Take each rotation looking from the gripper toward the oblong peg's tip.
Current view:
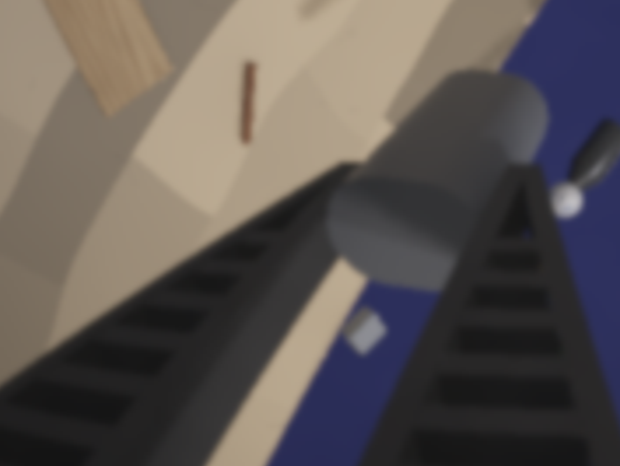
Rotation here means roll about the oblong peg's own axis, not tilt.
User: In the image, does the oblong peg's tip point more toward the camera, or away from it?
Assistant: away

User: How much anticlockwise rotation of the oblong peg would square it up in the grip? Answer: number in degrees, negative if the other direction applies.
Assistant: 7
